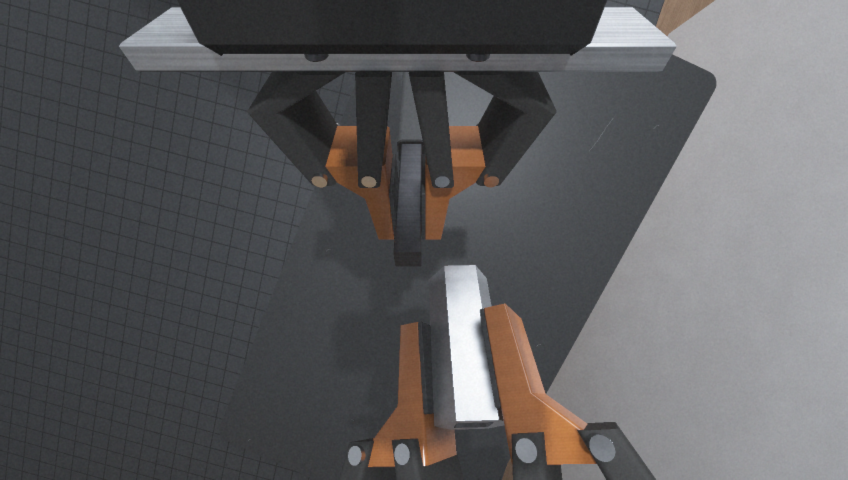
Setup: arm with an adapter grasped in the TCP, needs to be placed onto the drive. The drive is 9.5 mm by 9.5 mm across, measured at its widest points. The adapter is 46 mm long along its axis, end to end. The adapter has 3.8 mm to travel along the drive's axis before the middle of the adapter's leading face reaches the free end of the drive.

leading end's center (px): x=457, y=278
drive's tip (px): x=407, y=259
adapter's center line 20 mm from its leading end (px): x=463, y=332
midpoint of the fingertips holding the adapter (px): x=462, y=322
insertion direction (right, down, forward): [0.00, -0.80, 0.59]
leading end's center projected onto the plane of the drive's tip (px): x=456, y=269
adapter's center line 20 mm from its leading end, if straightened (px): x=461, y=333
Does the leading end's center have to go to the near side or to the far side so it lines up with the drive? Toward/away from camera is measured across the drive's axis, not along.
near side
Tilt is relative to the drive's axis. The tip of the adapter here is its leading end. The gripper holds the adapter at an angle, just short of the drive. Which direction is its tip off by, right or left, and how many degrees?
Left, 2 degrees
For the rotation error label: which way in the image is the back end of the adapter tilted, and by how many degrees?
Right, 2°
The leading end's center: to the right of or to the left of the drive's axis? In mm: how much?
right, 17 mm
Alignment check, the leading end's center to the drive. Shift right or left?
left
